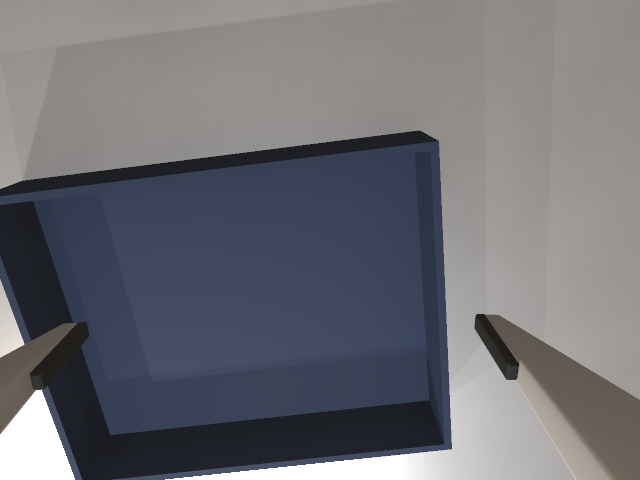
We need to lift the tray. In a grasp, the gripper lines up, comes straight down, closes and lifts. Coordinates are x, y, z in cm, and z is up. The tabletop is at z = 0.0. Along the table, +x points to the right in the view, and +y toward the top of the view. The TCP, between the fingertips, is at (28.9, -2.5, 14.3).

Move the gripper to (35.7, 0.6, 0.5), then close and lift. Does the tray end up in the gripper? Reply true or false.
false

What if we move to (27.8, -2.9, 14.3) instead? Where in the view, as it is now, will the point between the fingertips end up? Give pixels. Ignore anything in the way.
(242, 337)

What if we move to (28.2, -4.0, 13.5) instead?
(262, 357)

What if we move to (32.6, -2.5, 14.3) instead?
(421, 324)

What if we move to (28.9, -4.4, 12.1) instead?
(287, 343)

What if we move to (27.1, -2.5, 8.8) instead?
(244, 252)

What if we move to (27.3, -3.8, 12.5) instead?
(235, 334)

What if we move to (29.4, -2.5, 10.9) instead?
(304, 273)
